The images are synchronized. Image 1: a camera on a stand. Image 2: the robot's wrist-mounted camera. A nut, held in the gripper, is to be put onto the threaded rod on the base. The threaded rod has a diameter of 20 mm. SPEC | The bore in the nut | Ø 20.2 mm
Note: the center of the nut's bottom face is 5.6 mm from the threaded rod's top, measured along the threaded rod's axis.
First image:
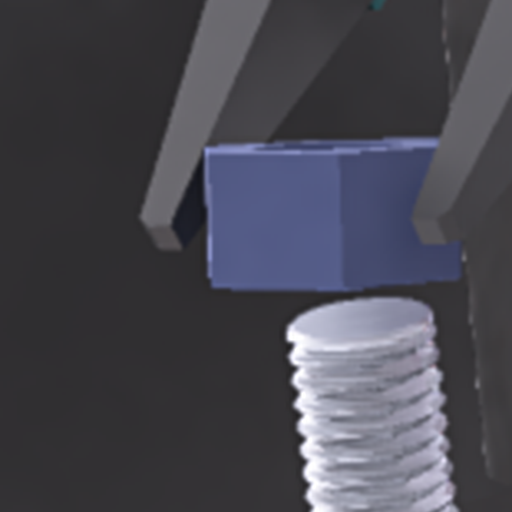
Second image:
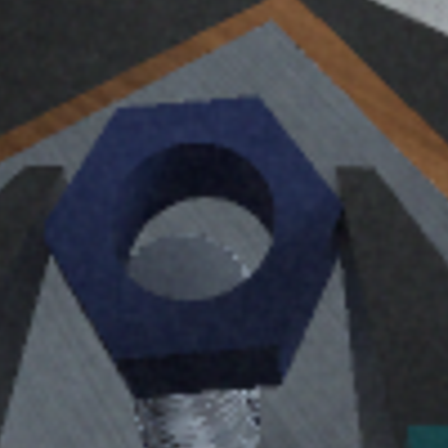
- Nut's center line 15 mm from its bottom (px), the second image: [193, 224]
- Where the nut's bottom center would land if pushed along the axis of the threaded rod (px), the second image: [205, 290]
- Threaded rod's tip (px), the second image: [180, 292]
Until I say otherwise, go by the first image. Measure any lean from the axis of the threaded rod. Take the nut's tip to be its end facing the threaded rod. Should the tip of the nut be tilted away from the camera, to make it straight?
Yes
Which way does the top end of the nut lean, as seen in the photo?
Right
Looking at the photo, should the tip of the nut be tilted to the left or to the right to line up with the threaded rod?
To the right.
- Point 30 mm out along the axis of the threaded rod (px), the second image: [160, 161]
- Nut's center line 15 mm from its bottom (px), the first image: [328, 161]
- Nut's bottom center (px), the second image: [202, 268]
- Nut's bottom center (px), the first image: [332, 276]
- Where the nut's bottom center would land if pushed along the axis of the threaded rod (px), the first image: [337, 317]
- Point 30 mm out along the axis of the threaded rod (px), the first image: [333, 92]
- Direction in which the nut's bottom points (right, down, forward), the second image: [0.02, 0.60, 0.80]
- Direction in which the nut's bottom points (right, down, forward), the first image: [0.03, 1.00, 0.04]
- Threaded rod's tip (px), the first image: [360, 317]
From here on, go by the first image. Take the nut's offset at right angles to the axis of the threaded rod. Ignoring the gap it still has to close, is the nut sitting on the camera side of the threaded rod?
No
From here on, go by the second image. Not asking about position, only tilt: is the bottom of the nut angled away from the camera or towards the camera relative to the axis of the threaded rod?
Away
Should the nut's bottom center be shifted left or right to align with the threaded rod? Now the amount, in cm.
Left, 0.33 cm
